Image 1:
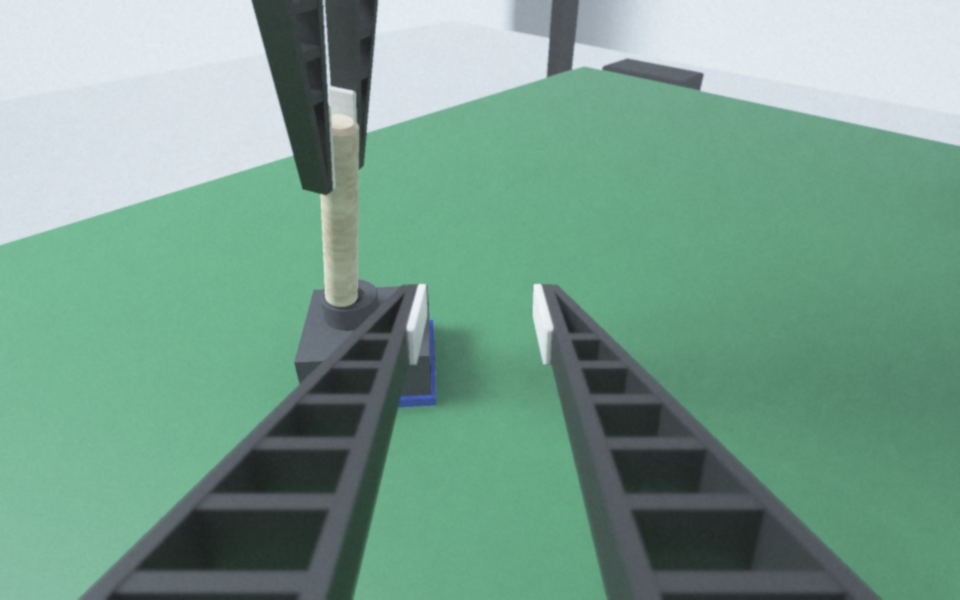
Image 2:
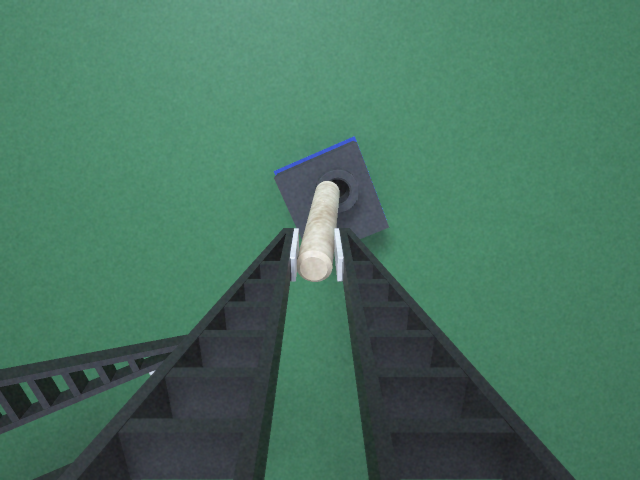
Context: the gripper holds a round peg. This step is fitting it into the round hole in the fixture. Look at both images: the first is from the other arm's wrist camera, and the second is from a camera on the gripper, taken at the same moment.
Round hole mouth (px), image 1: x=349, y=293
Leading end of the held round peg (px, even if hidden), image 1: x=341, y=298
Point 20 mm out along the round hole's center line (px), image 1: x=341, y=242
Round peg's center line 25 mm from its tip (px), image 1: x=340, y=239
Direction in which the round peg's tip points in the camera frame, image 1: [-0.15, 0.71, 0.68]
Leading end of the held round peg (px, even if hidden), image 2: x=327, y=191
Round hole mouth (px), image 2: x=337, y=191
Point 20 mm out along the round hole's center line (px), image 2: x=340, y=200
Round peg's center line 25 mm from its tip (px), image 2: x=323, y=214
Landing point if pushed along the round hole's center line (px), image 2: x=327, y=191
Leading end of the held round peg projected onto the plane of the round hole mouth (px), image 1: x=342, y=300

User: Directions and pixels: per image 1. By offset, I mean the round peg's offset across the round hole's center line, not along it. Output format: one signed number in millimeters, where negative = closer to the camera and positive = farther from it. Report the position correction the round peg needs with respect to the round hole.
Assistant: 3.5

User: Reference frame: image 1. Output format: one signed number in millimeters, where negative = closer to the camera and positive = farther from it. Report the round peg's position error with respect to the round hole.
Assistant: -3.5

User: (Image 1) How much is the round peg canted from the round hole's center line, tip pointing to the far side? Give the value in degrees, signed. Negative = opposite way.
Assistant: 10.0

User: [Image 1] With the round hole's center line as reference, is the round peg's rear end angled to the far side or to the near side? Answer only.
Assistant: Near side

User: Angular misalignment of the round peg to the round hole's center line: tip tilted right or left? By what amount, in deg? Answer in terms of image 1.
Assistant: 5.7° left

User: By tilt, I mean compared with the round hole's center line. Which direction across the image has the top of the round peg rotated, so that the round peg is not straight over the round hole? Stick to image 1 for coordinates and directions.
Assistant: Right

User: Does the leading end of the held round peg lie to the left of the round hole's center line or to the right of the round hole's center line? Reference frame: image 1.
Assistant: Left

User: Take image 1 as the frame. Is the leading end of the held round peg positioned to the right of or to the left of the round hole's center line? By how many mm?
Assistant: 2.7 mm left

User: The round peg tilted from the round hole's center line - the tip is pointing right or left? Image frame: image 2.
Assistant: Right

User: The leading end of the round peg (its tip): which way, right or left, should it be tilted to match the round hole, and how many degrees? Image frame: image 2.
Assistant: Left, 5.1°
